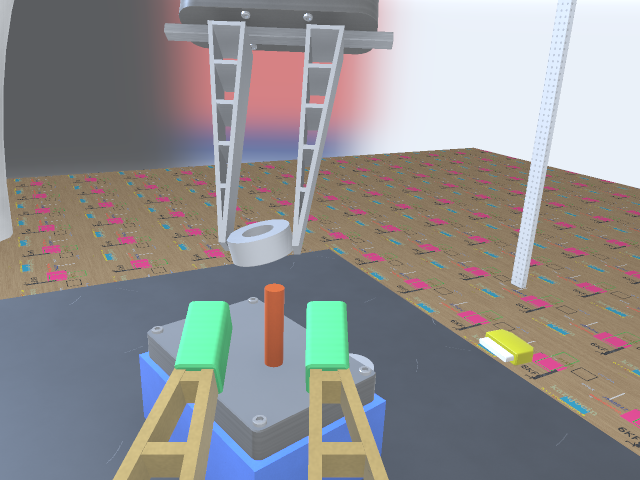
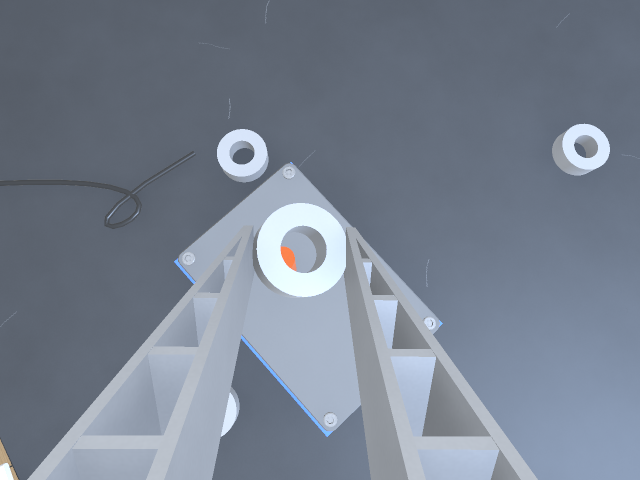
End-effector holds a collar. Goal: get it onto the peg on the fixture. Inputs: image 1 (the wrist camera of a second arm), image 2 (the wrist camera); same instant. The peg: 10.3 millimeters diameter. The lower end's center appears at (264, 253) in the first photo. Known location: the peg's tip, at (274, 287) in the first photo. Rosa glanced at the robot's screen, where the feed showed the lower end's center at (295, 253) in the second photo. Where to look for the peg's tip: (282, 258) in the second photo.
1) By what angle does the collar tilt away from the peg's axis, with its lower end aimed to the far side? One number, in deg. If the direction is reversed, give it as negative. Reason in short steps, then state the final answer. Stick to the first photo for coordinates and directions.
If it were straight, the collar would be seen about 69° from end-on
It's seen about 72° from end-on
Its top leans 72 - 69 = 3° to the far side, so its lower end points to the near side
=> -3
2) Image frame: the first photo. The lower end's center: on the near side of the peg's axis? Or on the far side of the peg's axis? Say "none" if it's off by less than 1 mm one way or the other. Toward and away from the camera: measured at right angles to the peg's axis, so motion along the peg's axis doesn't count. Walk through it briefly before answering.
Lower end at (264, 253), peg at (274, 287)
Gap along the axis ≈ 18.6 mm
Pushed straight on, it lands at (264, 286)
Its miss has a component of 1.0 px to the far side
Scale that way ≈ 0.79 px/mm
Offset = 1.0 / 0.79 = 1.3 mm
=> far side
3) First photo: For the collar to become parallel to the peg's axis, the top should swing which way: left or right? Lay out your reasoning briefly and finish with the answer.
Lower end at (264, 253)
10 mm back along its center line: (259, 235)
If it were straight, that would be at (264, 235)
The difference has a component of 5.1 px left
At about 1.98 px/mm, that's 5.1 / 1.98 = 2.6 mm
Its top leans asin(2.6 / 10) = 15° that way, so its lower end points right
=> right
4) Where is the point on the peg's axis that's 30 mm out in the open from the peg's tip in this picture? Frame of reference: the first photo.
(275, 233)
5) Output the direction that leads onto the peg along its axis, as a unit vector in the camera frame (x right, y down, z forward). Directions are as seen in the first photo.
[-0.04, 0.94, 0.33]
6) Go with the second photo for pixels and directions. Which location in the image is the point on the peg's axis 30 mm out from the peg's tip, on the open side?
(278, 247)
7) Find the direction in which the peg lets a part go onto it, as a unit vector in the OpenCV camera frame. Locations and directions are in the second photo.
[-0.03, 0.16, 0.99]
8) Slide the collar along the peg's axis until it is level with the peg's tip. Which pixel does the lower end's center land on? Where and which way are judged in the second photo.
(295, 260)
